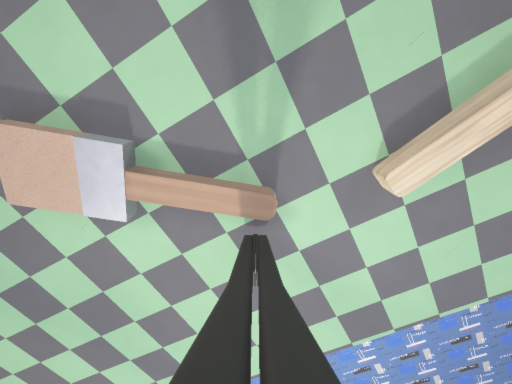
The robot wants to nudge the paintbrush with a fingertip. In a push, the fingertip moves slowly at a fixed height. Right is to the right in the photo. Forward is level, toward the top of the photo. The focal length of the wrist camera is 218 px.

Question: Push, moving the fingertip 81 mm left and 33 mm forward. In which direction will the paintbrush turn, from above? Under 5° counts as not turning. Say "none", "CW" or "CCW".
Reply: none
